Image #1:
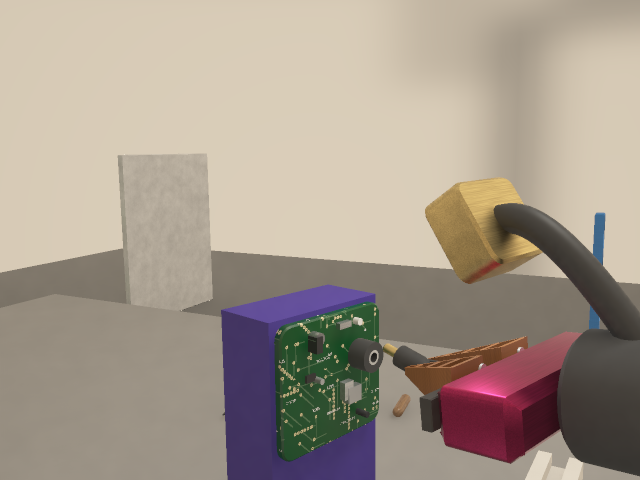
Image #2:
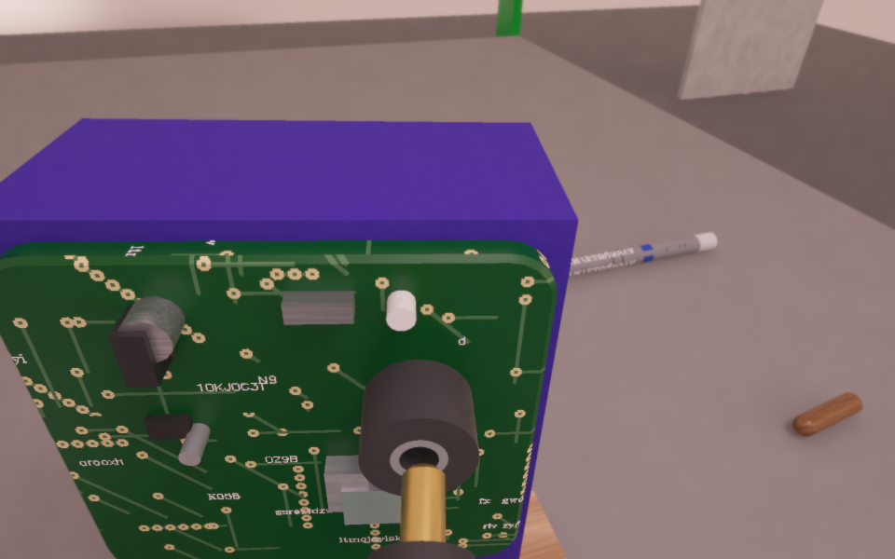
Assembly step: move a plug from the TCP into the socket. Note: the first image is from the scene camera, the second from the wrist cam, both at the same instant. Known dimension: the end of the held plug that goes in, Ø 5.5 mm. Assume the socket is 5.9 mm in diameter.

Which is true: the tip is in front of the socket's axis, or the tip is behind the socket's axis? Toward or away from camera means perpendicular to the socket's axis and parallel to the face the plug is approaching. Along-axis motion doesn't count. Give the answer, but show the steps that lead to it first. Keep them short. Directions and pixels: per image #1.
Image #1: tip at (385, 347), socket at (373, 357)
Image #2: tip at (423, 470), socket at (419, 459)
Let g be the gap along the axis, d the offset away from image #1's camera, and s the offset downward in image #1
s ≈ -7.3 mm
In image #1 it looks 4.7 mm out along the axis: 0.8 g + 0.6 d + 0.01 s = 4.7
In image #2 it looks 0.6 mm across the axis (right is positive): 0.91 d - 0.42 s = 0.6
Solving: g = 8.0 mm, d = -2.7 mm
Answer: In front

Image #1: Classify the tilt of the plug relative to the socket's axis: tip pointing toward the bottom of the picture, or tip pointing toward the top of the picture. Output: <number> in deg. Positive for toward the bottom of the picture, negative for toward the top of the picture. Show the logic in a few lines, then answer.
Tip at (385, 347)
20 mm back along its center line: (412, 363)
If it were straight, that would be at (414, 355)
The difference has a component of 8.1 px toward the bottom of the picture
At about 1.88 px/mm, that's 8.1 / 1.88 = 4.3 mm
Its back end leans asin(4.3 / 20) = 12° that way, so its tip points toward the top of the picture
Answer: -12
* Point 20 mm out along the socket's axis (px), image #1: (402, 365)
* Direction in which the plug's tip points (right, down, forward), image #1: [-0.67, -0.31, 0.68]
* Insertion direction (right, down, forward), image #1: [-0.71, -0.09, 0.70]
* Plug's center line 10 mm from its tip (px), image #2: (422, 551)
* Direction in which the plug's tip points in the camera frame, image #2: [-0.01, -0.73, 0.68]
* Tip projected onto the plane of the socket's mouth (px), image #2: (422, 423)
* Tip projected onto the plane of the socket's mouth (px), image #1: (374, 344)

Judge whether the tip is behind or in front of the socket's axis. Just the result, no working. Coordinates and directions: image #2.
In front
